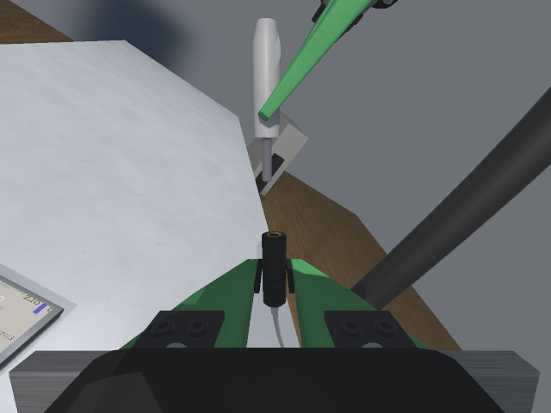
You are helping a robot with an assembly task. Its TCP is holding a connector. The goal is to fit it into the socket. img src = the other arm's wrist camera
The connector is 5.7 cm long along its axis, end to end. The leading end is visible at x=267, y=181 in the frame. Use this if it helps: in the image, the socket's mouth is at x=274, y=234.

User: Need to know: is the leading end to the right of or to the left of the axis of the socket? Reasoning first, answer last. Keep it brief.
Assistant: Leading end at x=267, y=181, socket at x=274, y=234
Gap along the axis ≈ 24.0 mm
Pushed straight in, it lands at x=267, y=235
Its miss has a component of 6.4 px to the left
Scale that way ≈ 2.24 px/mm
Offset = 6.4 / 2.24 = 2.9 mm
Answer: Left

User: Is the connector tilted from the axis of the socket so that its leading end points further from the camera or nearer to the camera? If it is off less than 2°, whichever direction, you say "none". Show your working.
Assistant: Leading end at x=267, y=181
50 mm back along its center line: x=266, y=44
If it were straight, that would be at x=265, y=49
The difference has a component of 5.3 px nearer to the camera
At about 1.13 px/mm, that's 5.3 / 1.13 = 4.7 mm
Its rear end leans asin(4.7 / 50) = 5° that way, so its leading end points further from the camera
Answer: Further

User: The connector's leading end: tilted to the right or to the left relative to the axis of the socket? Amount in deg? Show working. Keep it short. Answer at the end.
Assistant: Leading end at x=267, y=181
50 mm back along its center line: x=266, y=44
If it were straight, that would be at x=265, y=49
The difference has a component of 1.5 px to the right
At about 2.71 px/mm, that's 1.5 / 2.71 = 0.6 mm
Its rear end leans asin(0.6 / 50) = 1° that way, so its leading end points to the left
Answer: Left, 1°

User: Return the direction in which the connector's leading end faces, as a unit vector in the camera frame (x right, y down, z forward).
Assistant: [-0.01, 0.95, 0.32]

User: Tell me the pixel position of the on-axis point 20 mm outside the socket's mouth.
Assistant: x=273, y=190

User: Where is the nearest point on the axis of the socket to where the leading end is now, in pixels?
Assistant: x=273, y=181

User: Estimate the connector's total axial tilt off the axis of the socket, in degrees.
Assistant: 5°
